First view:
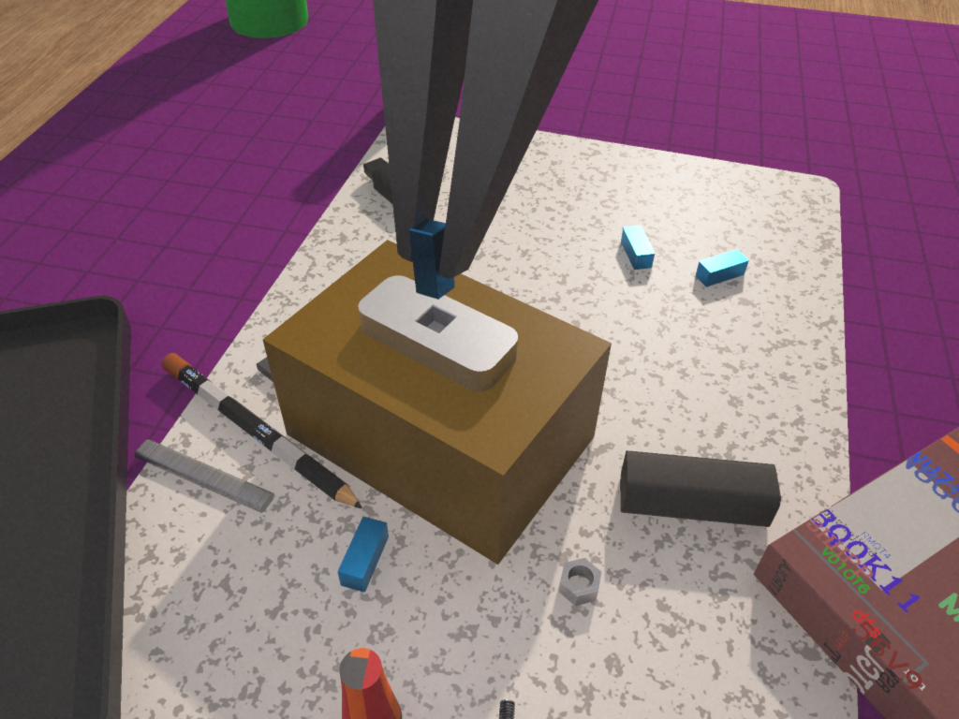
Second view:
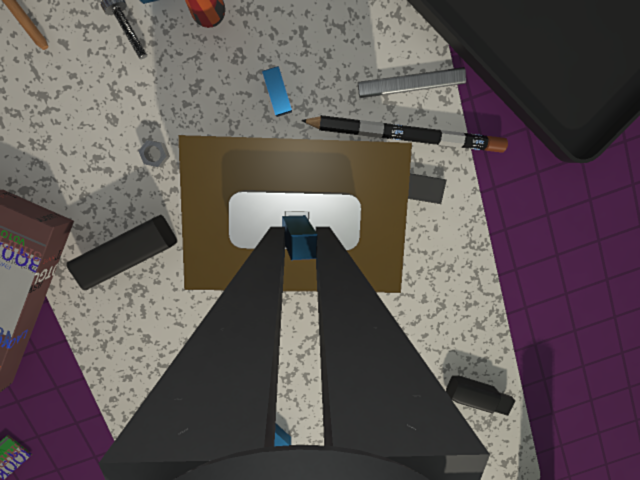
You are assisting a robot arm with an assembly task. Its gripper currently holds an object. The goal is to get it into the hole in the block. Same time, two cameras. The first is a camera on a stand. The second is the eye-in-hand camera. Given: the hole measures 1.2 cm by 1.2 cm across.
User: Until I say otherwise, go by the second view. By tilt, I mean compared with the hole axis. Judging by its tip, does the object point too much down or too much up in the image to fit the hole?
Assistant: up
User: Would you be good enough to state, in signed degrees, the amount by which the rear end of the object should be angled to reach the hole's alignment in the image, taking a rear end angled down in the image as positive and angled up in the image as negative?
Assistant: -8°
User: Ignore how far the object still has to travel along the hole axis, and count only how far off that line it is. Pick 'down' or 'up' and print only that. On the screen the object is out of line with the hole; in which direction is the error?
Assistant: up
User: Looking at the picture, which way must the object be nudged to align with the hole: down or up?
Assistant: Down
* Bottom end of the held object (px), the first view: (435, 291)
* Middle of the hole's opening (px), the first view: (436, 318)
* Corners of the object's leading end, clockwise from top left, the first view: (418, 293), (433, 283), (453, 288), (438, 299)
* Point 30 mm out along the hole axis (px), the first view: (434, 263)
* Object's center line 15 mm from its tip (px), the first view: (432, 258)
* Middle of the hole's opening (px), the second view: (296, 223)
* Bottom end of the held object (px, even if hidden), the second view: (293, 226)
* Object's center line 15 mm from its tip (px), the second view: (298, 236)
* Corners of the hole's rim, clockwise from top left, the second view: (285, 211), (308, 212), (307, 234), (285, 234)
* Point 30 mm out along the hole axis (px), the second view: (296, 234)
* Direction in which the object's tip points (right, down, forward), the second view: [-0.22, -0.34, 0.91]
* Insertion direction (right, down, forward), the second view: [-0.04, -0.21, 0.98]
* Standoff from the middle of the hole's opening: 17.2 mm
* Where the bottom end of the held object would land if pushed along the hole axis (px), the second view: (294, 220)
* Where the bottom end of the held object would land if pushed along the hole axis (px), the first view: (436, 321)
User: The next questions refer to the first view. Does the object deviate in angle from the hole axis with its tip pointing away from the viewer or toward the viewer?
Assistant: Toward
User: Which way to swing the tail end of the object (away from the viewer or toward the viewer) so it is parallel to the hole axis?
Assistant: Toward
